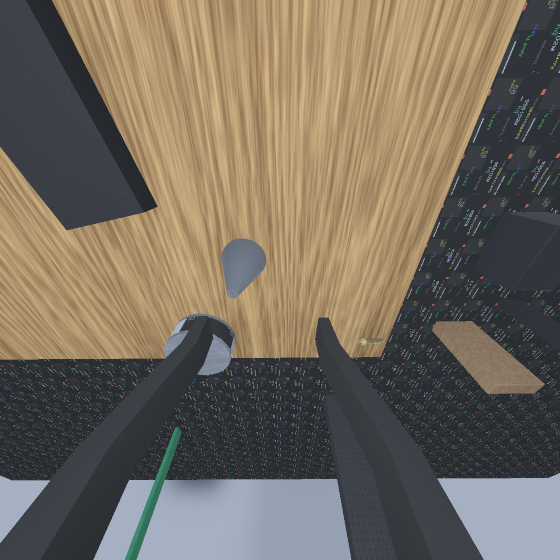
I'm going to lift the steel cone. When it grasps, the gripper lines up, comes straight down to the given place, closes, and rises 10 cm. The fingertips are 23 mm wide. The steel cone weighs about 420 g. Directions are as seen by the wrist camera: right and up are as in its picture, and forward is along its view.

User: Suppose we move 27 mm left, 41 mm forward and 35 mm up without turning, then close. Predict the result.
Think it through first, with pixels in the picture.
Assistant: Open fingertips: [197, 281] and [280, 282]
Their height above the table: 43 mm
Way in: clear.
The fingers overlap it by 23 mm from their tips.
Width at the pads: 24 mm
Once gripped, the pads press on it about 15° from head-on.
Weight: about 420 g
Center of mass: [241, 268], 1 mm horizontally from the middle of where it's gripped
The pads can hold that.
Answer: It's held firmly, and lifts cleanly.

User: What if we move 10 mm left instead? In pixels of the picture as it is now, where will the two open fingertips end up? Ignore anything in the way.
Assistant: [198, 327] and [304, 328]

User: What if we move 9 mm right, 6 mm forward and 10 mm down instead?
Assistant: [225, 338] and [326, 339]
